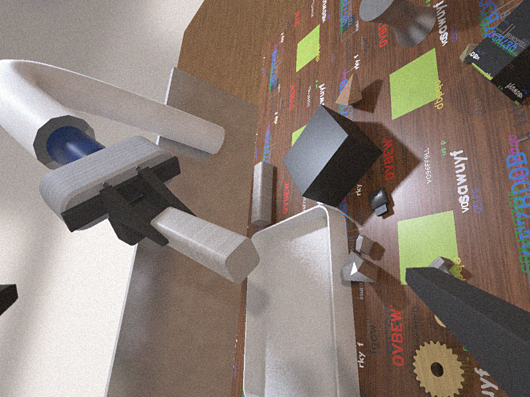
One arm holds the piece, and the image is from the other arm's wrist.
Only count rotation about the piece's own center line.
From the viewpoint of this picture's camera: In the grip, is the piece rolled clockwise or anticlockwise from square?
Anticlockwise
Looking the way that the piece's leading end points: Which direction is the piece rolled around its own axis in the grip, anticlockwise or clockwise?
Clockwise
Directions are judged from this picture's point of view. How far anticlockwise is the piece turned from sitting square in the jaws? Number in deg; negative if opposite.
9
